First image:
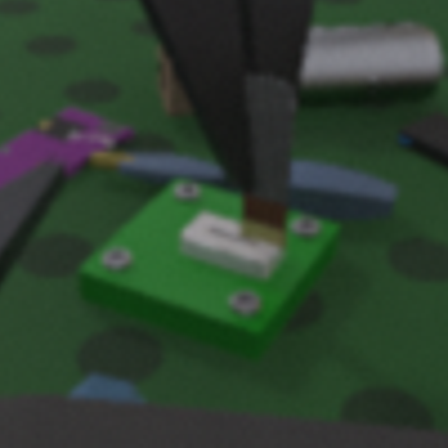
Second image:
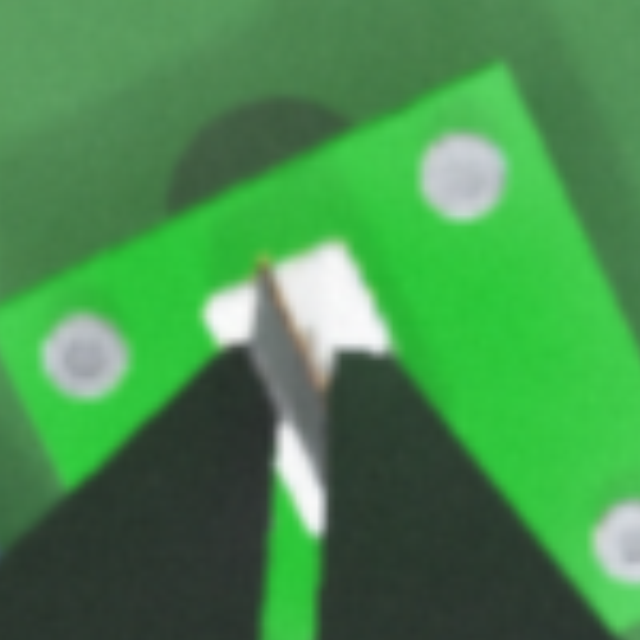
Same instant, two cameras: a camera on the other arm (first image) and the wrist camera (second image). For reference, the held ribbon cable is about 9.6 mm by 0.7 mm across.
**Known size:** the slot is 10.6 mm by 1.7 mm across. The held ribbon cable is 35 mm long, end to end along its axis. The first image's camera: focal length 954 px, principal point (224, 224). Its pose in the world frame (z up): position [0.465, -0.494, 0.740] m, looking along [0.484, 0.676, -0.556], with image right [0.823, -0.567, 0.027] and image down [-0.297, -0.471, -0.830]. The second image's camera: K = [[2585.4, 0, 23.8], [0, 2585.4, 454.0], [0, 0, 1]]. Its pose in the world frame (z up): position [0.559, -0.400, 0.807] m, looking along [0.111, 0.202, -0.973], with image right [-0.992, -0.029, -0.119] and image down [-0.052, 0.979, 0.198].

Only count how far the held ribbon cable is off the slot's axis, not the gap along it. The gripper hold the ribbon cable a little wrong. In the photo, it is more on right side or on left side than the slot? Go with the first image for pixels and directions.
Right side
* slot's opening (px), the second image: (332, 402)
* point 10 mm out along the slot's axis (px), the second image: (332, 430)
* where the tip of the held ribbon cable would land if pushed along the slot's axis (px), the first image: (262, 245)
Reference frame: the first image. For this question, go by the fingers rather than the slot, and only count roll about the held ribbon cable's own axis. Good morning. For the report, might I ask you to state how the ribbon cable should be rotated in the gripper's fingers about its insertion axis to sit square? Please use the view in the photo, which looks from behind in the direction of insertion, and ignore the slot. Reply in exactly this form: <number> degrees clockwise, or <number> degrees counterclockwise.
29.1 degrees clockwise
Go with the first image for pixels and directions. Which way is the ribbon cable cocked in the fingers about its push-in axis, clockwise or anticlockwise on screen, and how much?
anticlockwise, 29.1°
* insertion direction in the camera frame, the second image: [0.12, -0.20, 0.97]
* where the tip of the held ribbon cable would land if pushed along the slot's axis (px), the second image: (292, 317)
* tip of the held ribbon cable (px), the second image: (292, 319)
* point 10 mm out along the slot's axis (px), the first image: (235, 193)
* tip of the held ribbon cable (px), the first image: (262, 241)
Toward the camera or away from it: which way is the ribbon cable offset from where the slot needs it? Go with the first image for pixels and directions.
Toward
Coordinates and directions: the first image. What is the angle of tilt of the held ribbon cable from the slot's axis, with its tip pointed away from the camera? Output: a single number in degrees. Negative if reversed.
0.1
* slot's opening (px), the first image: (233, 236)
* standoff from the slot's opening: 1 mm
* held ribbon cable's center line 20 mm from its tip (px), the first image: (267, 152)
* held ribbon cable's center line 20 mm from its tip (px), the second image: (289, 369)
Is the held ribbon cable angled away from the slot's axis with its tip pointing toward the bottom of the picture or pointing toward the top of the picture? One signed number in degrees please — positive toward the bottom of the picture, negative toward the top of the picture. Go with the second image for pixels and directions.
-0.3
